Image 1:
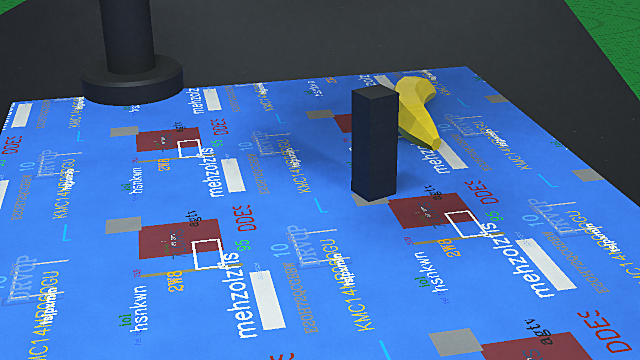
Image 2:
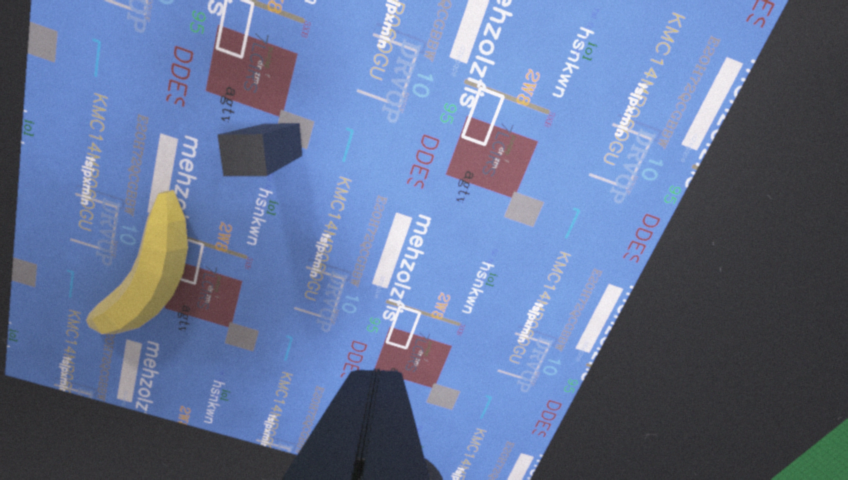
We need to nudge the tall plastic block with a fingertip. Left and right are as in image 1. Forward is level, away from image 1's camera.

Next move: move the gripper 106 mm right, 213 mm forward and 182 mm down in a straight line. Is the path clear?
Yes.
